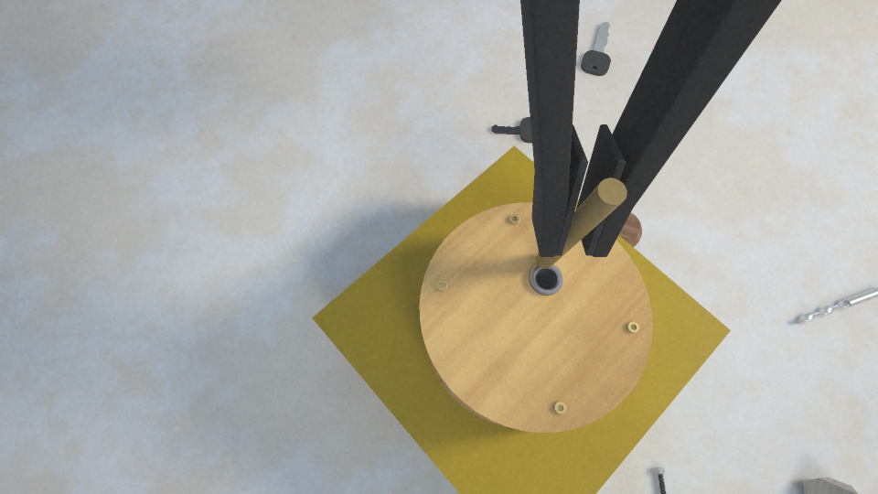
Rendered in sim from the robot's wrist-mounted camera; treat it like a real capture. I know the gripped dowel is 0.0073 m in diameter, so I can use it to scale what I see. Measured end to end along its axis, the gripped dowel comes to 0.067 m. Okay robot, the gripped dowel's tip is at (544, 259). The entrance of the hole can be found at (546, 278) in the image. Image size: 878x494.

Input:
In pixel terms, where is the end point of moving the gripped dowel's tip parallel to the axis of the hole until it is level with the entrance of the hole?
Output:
(544, 260)
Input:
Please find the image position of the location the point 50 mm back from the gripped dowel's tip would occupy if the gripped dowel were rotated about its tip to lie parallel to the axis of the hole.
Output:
(582, 203)
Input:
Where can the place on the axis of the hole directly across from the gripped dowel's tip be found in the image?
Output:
(547, 277)
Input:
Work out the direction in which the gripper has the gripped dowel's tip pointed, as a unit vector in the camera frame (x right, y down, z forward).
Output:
[-0.03, 0.29, 0.96]
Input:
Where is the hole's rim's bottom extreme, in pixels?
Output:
(547, 288)
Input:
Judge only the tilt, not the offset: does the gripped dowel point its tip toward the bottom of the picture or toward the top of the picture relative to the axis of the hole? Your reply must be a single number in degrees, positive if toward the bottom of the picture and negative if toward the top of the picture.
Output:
-4
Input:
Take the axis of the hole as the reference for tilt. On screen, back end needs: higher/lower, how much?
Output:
Higher, 4°
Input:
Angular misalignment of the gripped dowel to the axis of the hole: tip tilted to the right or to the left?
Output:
Left
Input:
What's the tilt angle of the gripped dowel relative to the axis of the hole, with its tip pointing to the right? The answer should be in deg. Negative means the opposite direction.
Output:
-2
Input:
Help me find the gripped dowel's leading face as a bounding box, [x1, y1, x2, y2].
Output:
[535, 250, 553, 268]
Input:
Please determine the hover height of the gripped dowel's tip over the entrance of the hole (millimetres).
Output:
0.4 mm
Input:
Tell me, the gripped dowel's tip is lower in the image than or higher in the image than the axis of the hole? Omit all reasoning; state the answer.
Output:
Higher
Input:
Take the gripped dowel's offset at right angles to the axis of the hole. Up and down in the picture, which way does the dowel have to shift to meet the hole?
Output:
Down
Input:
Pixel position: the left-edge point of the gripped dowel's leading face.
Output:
(535, 259)
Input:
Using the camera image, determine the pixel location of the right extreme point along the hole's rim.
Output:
(557, 278)
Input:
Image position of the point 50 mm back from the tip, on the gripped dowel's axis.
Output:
(589, 214)
